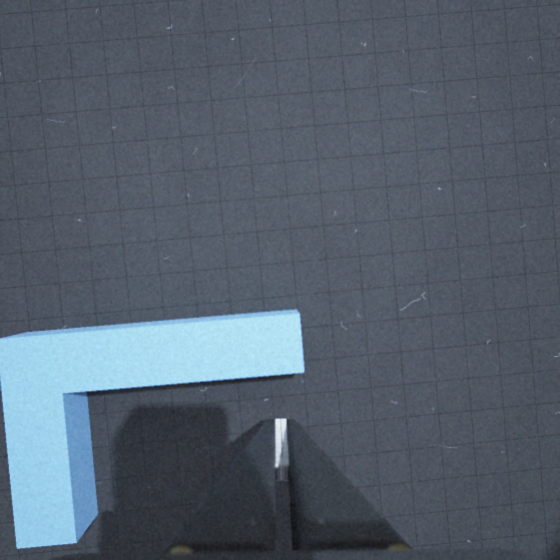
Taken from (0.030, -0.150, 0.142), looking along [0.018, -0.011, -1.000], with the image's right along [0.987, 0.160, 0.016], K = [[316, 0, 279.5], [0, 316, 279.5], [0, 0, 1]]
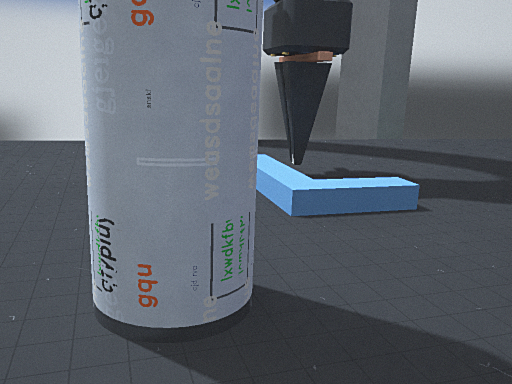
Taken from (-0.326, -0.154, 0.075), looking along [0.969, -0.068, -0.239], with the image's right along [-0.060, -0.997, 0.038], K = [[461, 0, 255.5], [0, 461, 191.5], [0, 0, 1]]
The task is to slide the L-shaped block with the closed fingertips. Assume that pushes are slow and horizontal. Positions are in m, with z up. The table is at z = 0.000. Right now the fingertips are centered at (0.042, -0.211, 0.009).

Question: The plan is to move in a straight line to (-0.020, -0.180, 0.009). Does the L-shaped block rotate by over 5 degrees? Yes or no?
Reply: Yes

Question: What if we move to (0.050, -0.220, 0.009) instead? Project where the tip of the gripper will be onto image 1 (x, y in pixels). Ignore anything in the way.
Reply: (296, 448)

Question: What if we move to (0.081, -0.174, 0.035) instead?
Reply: (411, 370)
